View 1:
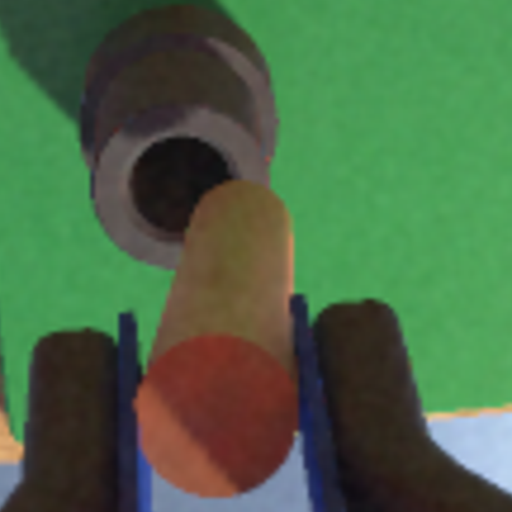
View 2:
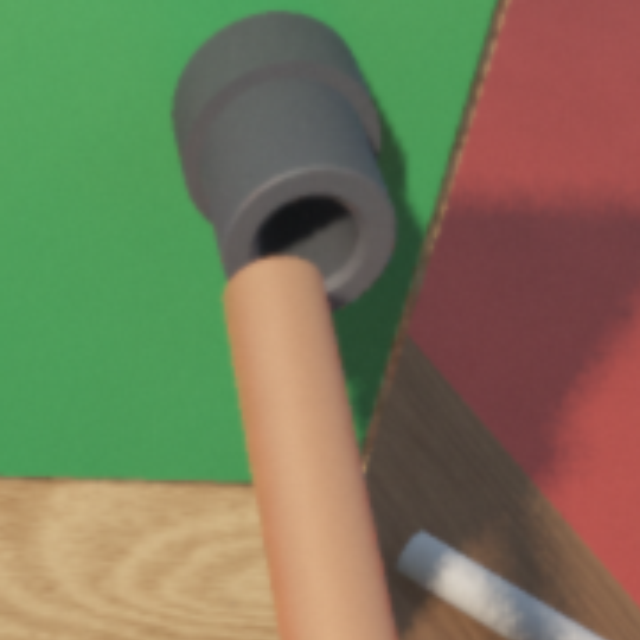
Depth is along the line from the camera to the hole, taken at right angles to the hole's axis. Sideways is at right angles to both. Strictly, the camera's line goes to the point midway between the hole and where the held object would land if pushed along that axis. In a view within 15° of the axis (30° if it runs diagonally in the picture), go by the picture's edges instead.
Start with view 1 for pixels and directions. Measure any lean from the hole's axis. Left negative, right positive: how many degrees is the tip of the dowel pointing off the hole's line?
2°
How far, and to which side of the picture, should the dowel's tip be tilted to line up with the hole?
2° to the left
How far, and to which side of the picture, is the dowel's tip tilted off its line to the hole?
2° to the right
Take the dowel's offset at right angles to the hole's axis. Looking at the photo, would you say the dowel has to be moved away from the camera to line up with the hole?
No
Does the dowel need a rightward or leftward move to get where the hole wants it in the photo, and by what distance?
Leftward, 6.0 mm
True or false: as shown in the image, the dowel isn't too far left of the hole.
True
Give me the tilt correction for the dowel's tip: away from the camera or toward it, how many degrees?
Toward the camera, 13°
